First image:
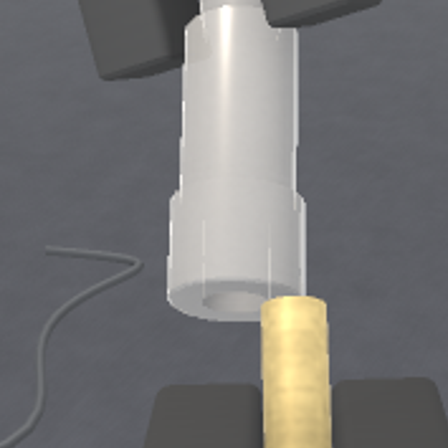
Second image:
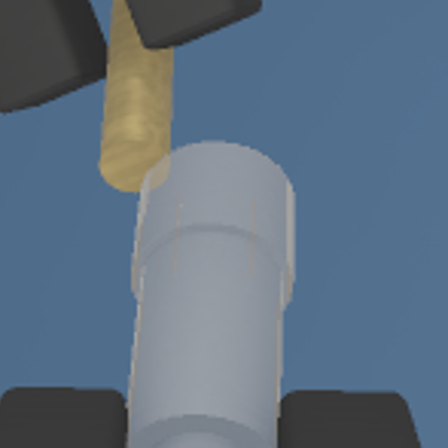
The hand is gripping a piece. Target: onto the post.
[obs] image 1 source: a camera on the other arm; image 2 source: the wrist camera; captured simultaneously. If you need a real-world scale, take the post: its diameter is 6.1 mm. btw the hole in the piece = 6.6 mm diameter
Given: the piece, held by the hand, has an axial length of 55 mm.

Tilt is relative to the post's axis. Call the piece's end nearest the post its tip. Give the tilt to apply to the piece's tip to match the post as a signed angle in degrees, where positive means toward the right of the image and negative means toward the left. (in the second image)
-2°
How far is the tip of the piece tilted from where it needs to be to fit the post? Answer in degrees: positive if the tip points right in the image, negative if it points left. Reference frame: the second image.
+2°
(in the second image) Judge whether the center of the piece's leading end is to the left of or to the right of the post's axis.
Right
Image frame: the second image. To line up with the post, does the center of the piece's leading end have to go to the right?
No
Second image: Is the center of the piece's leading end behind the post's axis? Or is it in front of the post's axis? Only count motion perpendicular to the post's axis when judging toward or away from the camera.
Behind
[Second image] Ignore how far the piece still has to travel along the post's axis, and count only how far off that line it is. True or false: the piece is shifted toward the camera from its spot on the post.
False
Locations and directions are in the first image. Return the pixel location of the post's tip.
x=293, y=306
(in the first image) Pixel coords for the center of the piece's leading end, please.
x=235, y=302
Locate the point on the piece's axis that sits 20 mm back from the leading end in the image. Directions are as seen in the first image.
x=239, y=114
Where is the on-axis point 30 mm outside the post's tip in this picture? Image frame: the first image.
x=284, y=22
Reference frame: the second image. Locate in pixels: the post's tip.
x=134, y=166
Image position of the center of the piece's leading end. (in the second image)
x=217, y=198
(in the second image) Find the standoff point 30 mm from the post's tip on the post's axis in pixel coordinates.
x=119, y=438
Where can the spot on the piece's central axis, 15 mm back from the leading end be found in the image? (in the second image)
x=208, y=326
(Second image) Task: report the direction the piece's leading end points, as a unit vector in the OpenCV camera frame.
[0.08, -0.73, 0.68]
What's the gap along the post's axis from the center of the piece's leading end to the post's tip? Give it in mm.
2.3 mm
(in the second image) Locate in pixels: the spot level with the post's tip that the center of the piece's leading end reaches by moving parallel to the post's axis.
x=217, y=181
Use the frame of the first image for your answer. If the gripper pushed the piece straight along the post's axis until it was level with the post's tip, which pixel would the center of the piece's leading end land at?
x=236, y=324
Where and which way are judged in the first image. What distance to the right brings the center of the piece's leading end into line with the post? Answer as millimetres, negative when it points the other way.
5.4
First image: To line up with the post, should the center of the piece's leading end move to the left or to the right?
Right
